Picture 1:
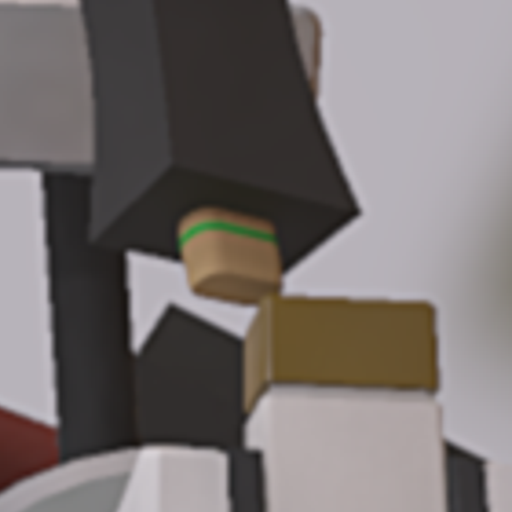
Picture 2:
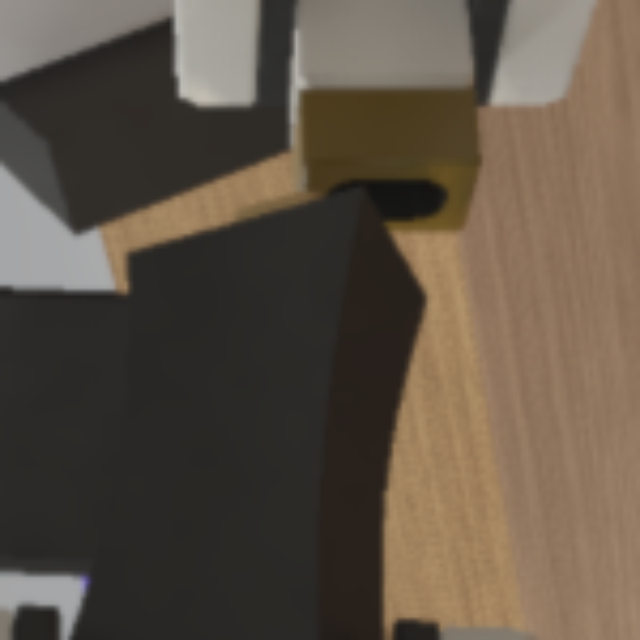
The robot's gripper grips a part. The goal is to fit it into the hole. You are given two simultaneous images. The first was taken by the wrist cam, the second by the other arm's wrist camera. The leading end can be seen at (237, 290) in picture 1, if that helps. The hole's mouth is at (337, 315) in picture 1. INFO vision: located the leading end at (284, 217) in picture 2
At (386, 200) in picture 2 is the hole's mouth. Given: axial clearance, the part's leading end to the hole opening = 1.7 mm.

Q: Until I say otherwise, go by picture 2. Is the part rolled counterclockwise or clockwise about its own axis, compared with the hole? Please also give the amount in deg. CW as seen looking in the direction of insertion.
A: 29° counterclockwise

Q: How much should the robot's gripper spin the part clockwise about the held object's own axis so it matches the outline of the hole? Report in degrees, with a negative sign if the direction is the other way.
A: 29

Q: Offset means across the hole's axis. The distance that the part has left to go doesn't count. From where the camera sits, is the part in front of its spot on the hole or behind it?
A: in front

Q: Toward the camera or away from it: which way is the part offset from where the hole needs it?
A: Toward

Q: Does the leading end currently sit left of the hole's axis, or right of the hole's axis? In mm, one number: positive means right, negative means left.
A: -7

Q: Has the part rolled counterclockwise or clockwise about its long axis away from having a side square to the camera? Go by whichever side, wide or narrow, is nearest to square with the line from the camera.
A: Counterclockwise

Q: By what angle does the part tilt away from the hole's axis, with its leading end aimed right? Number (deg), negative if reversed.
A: 6

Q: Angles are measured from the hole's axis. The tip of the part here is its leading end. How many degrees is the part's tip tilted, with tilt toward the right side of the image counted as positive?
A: 6°

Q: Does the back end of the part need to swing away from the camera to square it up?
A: Yes

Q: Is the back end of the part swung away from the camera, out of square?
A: No
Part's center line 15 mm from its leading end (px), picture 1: (205, 115)
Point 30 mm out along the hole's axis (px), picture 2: (412, 628)
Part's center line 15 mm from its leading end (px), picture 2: (262, 396)
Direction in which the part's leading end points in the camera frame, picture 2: [0.13, -0.80, 0.59]
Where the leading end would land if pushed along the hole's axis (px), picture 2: (283, 196)
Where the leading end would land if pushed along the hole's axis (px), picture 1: (237, 313)

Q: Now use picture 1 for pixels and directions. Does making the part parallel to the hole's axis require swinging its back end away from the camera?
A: No

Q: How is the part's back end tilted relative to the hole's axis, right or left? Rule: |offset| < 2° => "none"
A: Left

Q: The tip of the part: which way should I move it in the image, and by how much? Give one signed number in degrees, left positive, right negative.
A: 9°
